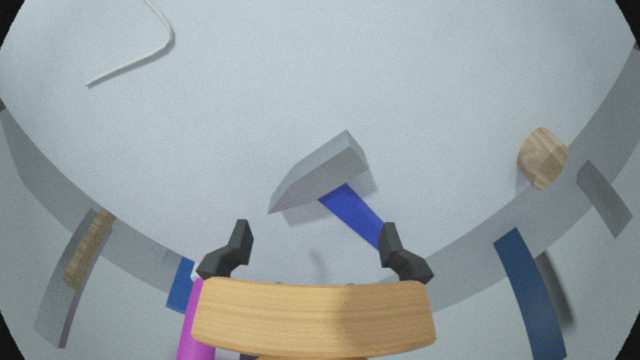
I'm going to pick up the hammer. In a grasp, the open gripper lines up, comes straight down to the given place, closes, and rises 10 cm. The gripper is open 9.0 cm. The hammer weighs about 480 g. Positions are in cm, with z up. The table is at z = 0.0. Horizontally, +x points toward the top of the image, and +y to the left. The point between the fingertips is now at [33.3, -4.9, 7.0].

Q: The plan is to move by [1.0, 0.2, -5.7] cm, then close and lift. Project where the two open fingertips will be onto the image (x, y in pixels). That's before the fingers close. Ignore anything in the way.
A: [262, 168] and [367, 170]

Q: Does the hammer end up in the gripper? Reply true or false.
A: true

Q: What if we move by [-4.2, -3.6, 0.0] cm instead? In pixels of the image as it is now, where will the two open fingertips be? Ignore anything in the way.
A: [305, 260] and [407, 257]

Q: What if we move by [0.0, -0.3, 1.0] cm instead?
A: [252, 241] and [387, 243]

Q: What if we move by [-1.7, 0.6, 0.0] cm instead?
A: [249, 242] and [368, 245]

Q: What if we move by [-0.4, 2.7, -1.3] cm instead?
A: [224, 217] and [340, 222]
